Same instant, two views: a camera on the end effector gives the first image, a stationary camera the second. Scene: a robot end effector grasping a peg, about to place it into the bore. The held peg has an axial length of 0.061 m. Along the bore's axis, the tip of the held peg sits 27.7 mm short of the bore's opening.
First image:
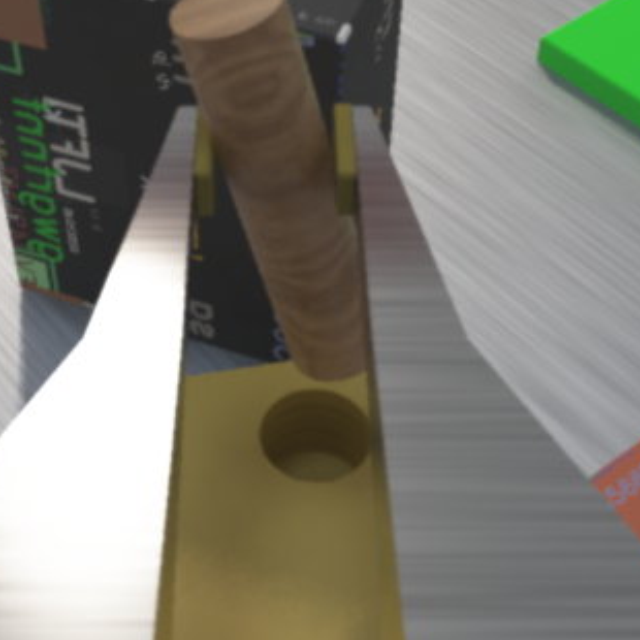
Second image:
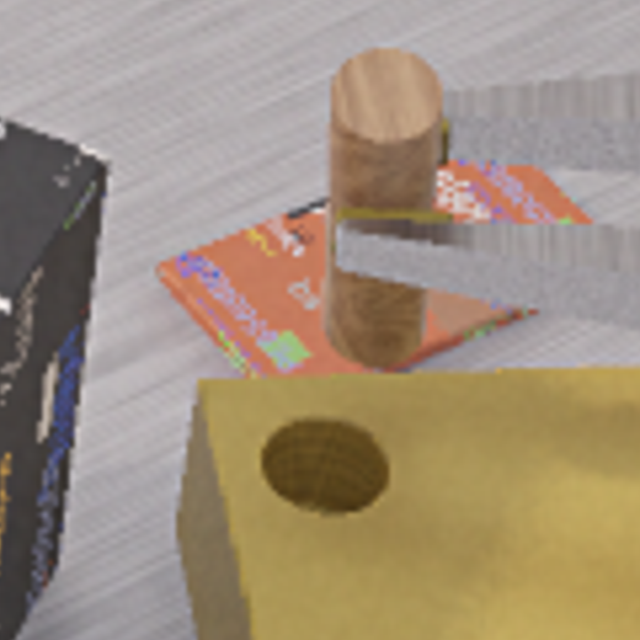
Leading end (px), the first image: (338, 344)
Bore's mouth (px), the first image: (315, 432)
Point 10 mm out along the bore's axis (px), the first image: (316, 396)
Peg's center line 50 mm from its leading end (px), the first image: (250, 78)
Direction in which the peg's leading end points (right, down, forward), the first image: [0.26, 0.77, 0.58]
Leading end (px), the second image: (374, 323)
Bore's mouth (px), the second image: (325, 463)
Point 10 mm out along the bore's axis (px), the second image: (333, 417)
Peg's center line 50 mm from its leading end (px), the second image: (384, 139)
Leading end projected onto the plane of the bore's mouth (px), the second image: (349, 452)
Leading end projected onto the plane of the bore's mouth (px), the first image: (332, 450)

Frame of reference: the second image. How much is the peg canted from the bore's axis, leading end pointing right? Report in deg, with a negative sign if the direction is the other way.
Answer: +4

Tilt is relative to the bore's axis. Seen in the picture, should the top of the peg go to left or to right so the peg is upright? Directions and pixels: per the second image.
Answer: right

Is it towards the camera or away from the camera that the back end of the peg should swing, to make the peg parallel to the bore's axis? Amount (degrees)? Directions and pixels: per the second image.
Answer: Away, 16°

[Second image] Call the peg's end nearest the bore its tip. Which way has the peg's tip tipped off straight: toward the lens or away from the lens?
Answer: Away from the lens, by 16°.

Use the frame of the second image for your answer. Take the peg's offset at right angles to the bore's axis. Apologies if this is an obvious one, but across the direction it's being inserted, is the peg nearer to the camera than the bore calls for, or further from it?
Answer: further

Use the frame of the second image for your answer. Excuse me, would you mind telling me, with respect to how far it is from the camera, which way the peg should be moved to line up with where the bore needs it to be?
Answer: Nearer the camera

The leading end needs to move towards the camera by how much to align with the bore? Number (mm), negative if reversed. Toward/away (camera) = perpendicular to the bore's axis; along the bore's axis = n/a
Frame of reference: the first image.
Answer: -3.5

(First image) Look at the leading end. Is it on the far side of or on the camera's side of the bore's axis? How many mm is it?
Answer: Camera's side, 3.5 mm
